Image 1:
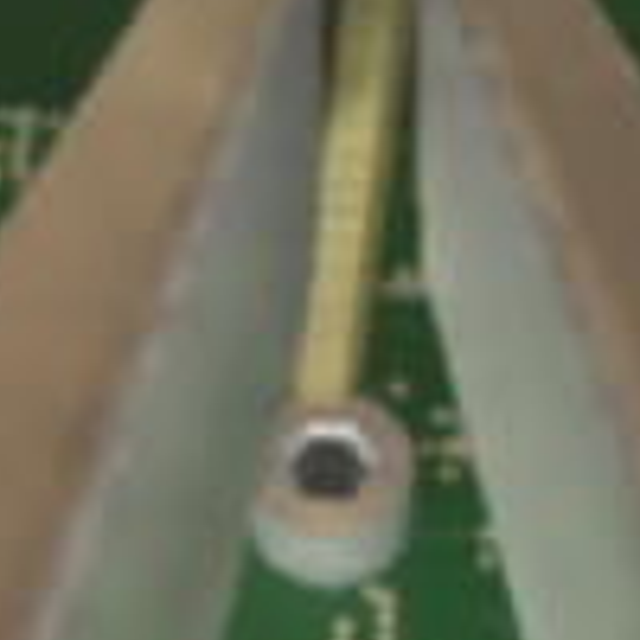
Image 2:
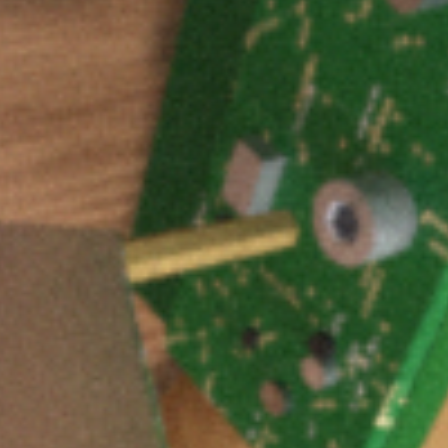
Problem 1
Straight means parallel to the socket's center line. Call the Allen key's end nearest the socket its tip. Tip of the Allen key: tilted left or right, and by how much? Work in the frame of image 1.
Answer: Left by 4°

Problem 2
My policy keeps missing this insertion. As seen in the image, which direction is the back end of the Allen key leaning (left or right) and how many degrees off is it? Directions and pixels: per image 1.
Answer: Right, 4 degrees

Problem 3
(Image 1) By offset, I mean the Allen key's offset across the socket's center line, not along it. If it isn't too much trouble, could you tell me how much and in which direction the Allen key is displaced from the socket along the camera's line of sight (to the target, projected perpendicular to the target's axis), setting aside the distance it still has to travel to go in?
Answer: 2.9 mm away from the camera

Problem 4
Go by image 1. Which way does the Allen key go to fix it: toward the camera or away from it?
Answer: Toward the camera, 2.9 mm.
